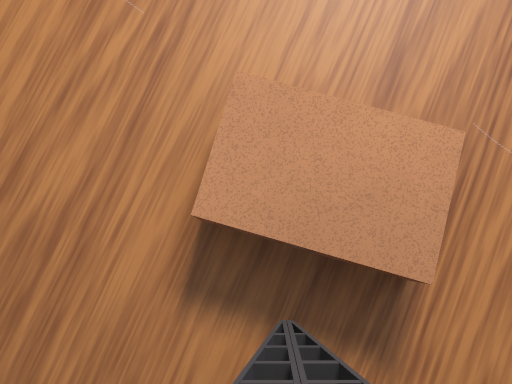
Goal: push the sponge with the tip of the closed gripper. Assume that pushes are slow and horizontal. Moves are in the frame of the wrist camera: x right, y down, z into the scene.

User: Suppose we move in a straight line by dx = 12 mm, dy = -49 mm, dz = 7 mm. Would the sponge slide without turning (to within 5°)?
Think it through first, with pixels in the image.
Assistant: The push goes from (286, 335) to (314, 210).
In the image, it goes mostly up.
The center of mass is at (324, 179).
The push's line passes through the center of mass.
Pushing up, through the center of mass, slides it with almost no turn.
Answer: Yes

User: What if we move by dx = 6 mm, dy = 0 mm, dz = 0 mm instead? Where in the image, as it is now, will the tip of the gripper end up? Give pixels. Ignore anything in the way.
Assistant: (301, 335)

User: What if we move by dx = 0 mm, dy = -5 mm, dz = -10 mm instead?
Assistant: (288, 332)
